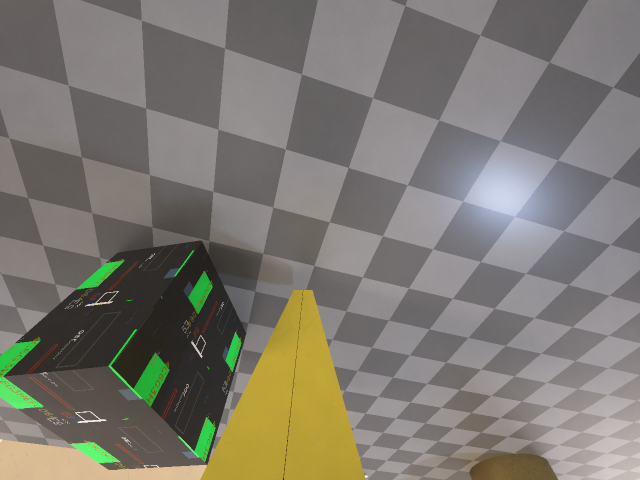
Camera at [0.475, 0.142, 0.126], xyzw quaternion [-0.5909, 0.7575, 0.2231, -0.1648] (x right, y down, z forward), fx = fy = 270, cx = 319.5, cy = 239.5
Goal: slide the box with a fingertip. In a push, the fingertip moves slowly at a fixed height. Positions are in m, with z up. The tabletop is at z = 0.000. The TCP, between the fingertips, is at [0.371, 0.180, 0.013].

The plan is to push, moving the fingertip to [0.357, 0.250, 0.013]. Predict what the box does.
It slides, and turns clockwise by about 20° (seen from above).

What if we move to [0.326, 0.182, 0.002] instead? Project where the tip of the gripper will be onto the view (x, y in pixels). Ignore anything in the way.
[318, 331]

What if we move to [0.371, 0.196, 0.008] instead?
[278, 295]
